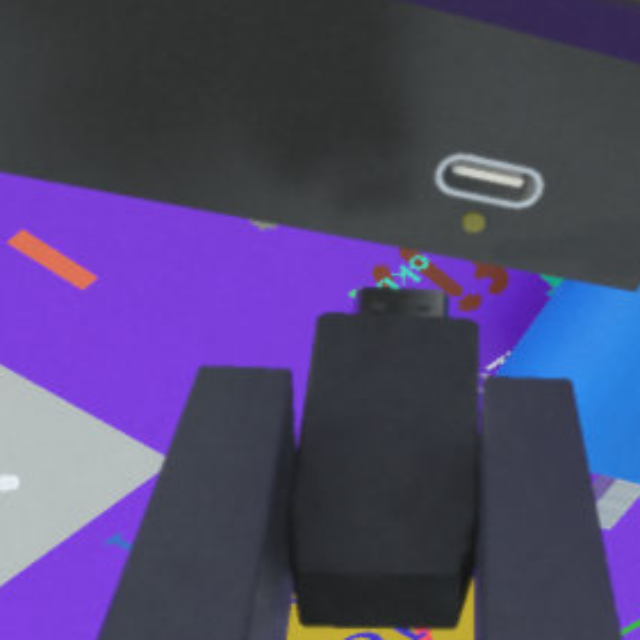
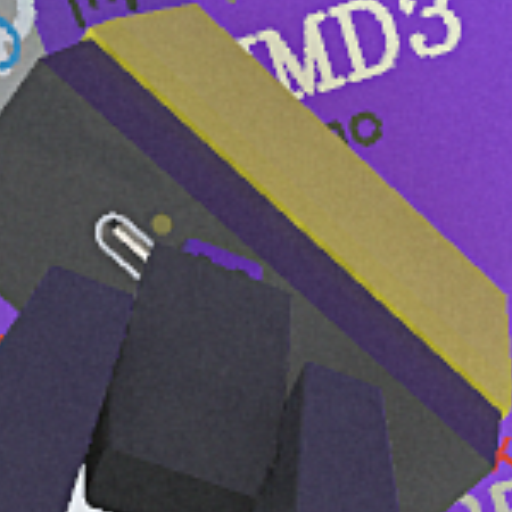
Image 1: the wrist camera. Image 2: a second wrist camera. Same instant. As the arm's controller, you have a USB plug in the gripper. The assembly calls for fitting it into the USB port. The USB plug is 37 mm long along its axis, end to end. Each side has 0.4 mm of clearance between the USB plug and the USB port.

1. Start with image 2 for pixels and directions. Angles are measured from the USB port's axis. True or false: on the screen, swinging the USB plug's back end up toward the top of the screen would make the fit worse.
False

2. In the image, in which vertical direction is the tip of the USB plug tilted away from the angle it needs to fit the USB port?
Up

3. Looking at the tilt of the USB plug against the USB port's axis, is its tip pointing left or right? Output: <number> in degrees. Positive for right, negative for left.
-8.8

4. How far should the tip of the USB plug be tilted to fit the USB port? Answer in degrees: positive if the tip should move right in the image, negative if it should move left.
+8.8°

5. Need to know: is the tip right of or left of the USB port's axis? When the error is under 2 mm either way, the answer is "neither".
Right

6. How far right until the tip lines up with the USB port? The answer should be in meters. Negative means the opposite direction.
-0.0109

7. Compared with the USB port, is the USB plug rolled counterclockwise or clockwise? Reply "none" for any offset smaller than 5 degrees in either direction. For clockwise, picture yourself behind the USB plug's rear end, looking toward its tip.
Counterclockwise

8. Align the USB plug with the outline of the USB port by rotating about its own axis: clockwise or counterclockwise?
Clockwise

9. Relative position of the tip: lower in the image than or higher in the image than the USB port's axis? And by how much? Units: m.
0.0022 m higher

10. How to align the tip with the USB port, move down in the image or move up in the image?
Down
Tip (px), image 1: [402, 298]
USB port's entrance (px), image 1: [489, 181]
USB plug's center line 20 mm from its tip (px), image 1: [391, 442]
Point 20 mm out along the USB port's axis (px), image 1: [539, 319]
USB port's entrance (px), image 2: [137, 253]
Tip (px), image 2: [221, 260]
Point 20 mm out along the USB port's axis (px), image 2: [64, 322]
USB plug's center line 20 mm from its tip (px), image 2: [198, 370]
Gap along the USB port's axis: 0.0076 m
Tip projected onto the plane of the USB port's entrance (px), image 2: [240, 237]
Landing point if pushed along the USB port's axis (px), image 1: [388, 247]

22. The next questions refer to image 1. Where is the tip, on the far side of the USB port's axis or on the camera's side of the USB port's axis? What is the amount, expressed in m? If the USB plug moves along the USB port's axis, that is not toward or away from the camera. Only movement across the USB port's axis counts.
0.0039 m to the far side
